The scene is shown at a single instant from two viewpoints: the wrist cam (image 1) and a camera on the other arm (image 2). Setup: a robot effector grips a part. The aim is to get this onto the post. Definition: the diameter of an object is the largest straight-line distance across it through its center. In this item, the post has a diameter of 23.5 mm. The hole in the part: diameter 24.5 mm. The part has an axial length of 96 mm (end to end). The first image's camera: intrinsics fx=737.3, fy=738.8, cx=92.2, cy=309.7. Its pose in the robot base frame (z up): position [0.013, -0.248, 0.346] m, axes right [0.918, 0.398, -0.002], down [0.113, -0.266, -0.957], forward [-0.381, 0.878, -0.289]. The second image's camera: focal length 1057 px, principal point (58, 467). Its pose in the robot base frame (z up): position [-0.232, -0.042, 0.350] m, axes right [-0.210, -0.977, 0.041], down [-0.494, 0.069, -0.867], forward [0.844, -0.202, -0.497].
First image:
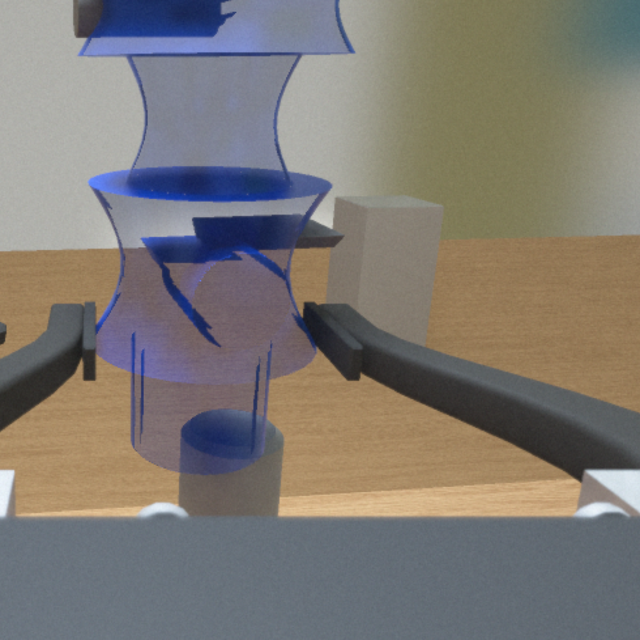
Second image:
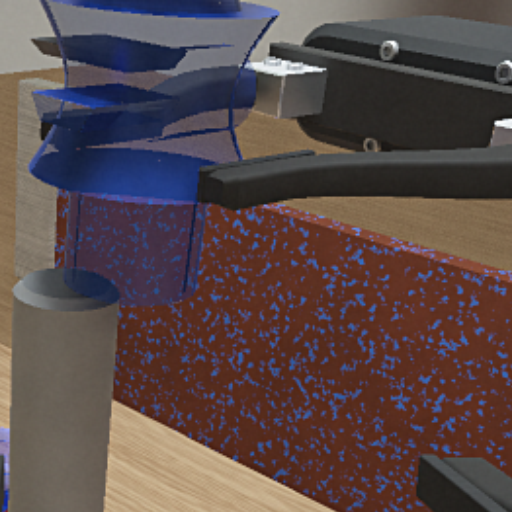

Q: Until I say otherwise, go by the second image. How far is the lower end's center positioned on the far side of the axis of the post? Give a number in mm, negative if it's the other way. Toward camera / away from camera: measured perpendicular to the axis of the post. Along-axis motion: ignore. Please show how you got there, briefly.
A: The second image: lower end at (129, 282), post at (66, 282)
The first image: lower end at (196, 440), post at (232, 426)
Let g be the gap along the axis, d the offset away from the second image's camera, and s the offset to the right in the second image
s ≈ 13.5 mm
In the second image it looks 0.6 mm out along the axis: 0.94 g + 0.34 d - 0.01 s = 0.6
In the first image it looks -7.4 mm across the axis (right is positive): 0.89 d - 0.45 s = -7.4
Solving: g = 1.3 mm, d = -1.5 mm
Answer: -1.5

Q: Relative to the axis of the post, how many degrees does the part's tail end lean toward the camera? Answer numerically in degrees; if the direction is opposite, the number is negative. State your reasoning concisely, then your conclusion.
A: If it were straight, the part would be seen about 70° from end-on
It's seen about 71° from end-on
Its tail end leans 71 - 70 = 1° away from the camera, so its lower end points toward the camera
Answer: -1
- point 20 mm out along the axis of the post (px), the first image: (237, 344)
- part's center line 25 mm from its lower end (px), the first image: (201, 331)
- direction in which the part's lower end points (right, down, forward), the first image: [0.01, 0.95, 0.31]
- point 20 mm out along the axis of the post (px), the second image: (71, 191)
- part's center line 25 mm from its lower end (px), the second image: (141, 166)
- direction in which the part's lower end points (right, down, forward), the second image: [-0.06, 0.87, 0.49]
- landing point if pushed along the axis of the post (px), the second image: (128, 288)
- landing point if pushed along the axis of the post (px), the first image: (196, 446)

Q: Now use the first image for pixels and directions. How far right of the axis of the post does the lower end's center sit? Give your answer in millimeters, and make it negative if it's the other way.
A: -7.7

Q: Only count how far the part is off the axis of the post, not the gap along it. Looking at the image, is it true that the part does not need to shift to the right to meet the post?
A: No
